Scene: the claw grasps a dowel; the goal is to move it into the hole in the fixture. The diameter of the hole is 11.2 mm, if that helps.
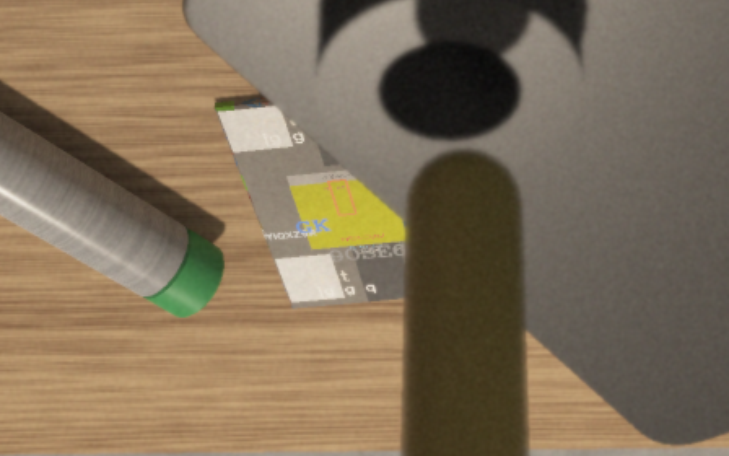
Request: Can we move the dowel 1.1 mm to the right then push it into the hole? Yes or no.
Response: No. That move goes the wrong way. Shift the dowel 1.1 mm to the left. Then slide it straight in.

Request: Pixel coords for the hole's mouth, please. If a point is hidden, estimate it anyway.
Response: [449, 92]

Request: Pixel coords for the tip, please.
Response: [463, 163]

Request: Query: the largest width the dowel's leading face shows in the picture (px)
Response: 52 px

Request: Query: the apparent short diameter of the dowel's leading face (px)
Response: 34 px

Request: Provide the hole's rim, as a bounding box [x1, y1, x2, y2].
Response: [377, 40, 521, 141]

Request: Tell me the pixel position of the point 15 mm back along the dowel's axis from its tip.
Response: [464, 328]

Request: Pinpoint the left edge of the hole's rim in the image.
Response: [377, 92]

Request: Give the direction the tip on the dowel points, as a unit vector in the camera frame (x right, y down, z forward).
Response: [0.00, -0.84, 0.55]

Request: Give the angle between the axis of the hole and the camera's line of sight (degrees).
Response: 47°

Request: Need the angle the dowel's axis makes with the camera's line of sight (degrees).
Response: 49°

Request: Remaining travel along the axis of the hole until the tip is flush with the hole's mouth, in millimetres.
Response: 7.6 mm

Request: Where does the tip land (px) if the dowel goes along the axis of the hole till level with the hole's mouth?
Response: [463, 88]

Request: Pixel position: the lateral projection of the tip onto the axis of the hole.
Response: [449, 168]

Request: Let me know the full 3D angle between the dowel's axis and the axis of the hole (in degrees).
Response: 0°
